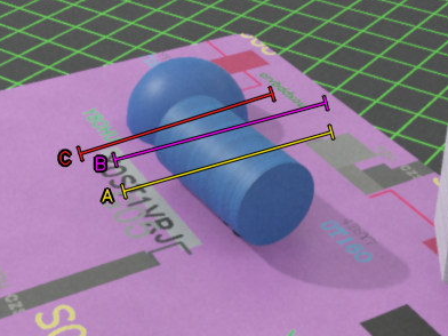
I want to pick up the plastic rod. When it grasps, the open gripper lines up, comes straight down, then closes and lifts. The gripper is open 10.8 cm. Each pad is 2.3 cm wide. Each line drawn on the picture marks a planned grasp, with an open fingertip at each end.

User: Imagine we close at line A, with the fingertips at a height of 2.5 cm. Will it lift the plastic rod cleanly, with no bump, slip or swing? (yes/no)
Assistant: yes
